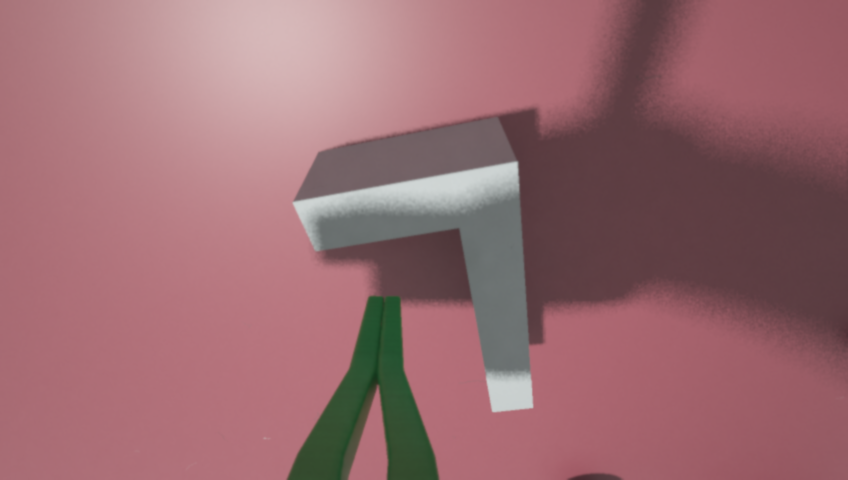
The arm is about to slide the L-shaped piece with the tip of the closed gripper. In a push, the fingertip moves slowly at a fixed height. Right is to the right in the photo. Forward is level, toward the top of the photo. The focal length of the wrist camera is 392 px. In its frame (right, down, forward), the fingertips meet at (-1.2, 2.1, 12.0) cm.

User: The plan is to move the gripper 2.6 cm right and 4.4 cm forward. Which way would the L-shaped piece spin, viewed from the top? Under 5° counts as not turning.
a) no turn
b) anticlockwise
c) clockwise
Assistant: c

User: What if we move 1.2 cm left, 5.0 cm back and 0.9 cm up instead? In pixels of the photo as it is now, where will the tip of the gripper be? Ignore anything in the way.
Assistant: (358, 422)

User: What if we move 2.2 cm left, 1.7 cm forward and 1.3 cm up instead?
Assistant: (289, 298)

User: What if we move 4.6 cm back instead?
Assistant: (392, 393)

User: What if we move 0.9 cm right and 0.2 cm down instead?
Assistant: (415, 303)

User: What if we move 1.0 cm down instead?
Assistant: (387, 285)

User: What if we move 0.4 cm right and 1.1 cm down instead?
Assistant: (400, 282)
